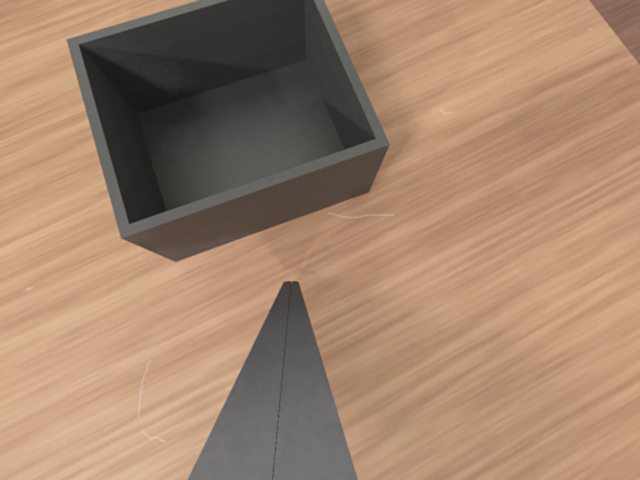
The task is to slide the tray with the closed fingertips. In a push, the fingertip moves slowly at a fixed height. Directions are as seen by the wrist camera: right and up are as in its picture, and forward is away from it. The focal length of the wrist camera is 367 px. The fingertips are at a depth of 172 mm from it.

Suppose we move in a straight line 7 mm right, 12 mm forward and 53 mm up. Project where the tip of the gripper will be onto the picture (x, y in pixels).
[307, 177]

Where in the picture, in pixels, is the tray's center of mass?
[239, 132]

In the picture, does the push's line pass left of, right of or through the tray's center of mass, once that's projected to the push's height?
Right of it

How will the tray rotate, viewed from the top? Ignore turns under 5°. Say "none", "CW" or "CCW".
CCW

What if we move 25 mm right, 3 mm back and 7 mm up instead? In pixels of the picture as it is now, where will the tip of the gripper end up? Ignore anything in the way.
[344, 271]

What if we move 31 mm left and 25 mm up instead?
[224, 231]

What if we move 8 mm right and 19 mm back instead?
[306, 290]
